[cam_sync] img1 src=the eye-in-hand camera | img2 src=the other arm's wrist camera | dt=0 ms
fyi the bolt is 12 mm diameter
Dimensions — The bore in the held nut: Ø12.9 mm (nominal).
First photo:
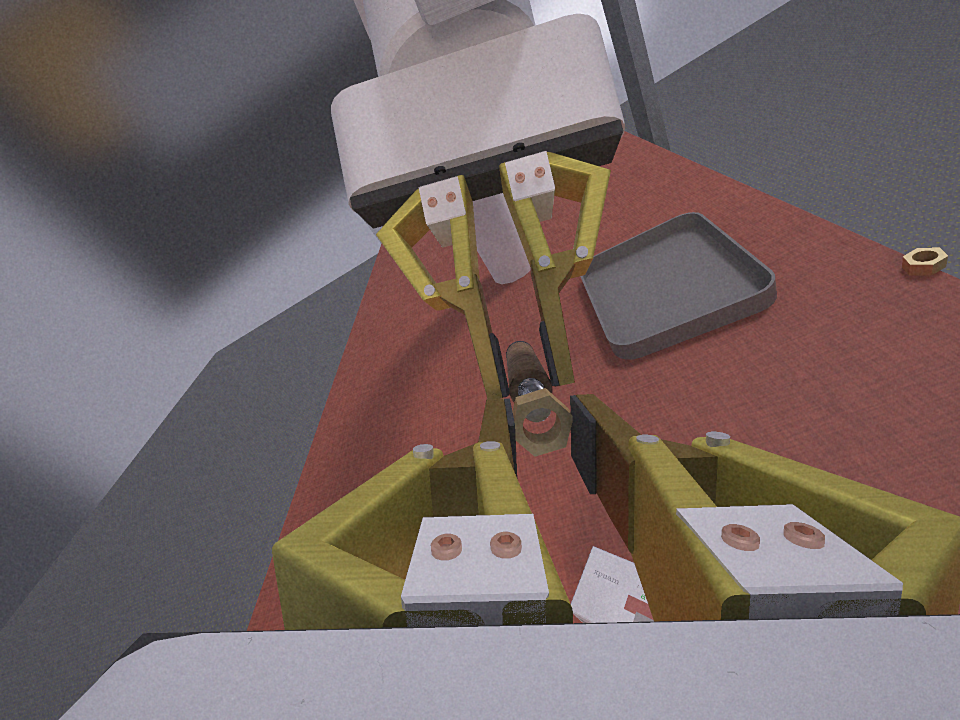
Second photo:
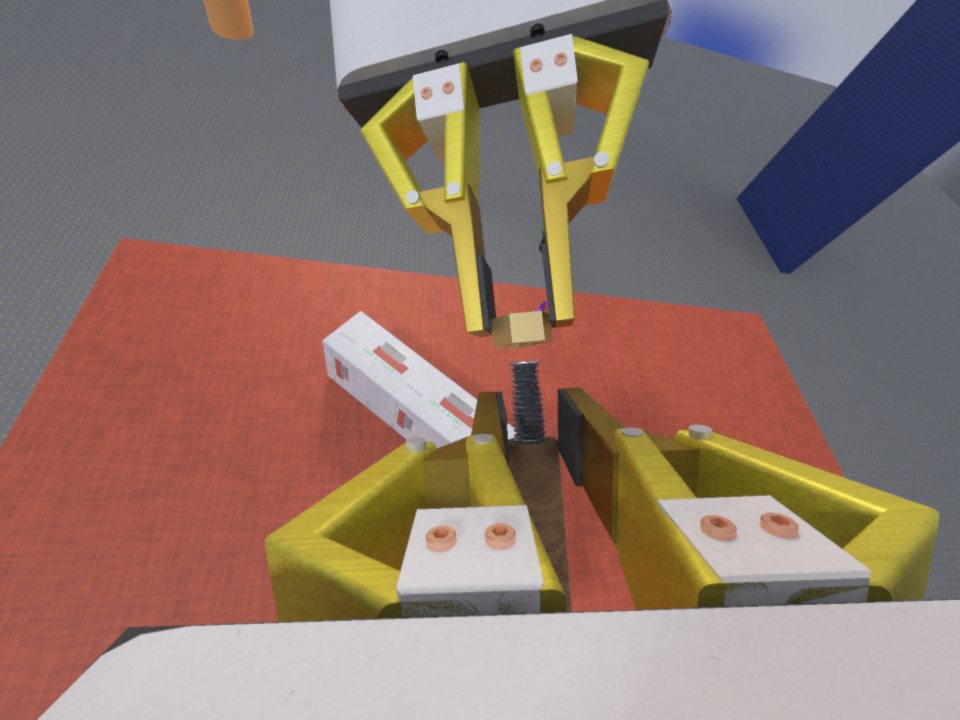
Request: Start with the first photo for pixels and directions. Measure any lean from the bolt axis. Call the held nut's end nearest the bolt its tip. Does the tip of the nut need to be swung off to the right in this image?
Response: Yes.
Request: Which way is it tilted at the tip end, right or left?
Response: left
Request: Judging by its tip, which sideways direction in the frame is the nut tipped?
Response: Left
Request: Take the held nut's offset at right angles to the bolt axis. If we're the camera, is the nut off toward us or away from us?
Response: away from us
